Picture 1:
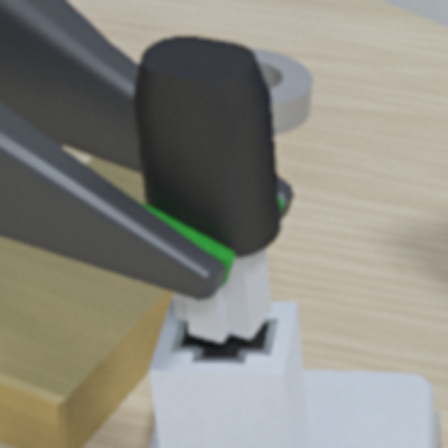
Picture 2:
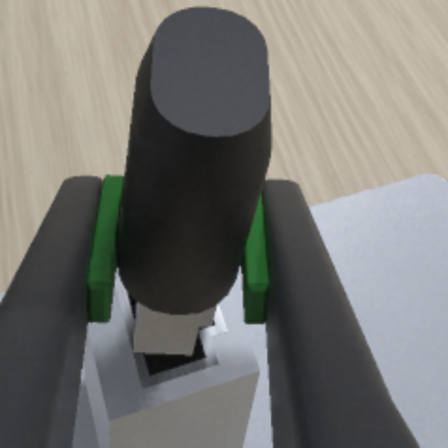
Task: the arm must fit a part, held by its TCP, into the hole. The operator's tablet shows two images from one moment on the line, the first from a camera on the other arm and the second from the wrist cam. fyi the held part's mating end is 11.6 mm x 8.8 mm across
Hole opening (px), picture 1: (224, 335)
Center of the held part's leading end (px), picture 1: (223, 315)
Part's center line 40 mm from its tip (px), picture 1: (198, 68)
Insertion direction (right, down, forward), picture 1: [0.14, 0.92, 0.38]
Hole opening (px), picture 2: (164, 318)
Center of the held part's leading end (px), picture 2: (164, 305)
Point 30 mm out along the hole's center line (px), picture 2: (170, 180)
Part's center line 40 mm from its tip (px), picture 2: (208, 79)
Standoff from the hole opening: 0.32 cm
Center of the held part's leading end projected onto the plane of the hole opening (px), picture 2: (163, 317)
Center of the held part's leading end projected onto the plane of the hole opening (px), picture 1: (225, 335)

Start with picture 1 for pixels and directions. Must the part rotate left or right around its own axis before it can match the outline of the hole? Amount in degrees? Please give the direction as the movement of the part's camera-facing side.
Right, 18 degrees

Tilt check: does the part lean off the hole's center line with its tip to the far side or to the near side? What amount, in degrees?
Far side, 5 degrees

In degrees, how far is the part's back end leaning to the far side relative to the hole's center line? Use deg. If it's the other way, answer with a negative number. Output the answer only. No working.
-5

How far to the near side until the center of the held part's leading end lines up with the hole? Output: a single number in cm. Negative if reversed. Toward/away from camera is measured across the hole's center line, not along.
0.00

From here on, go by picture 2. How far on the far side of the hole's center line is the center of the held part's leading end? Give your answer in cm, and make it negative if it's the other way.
0.01
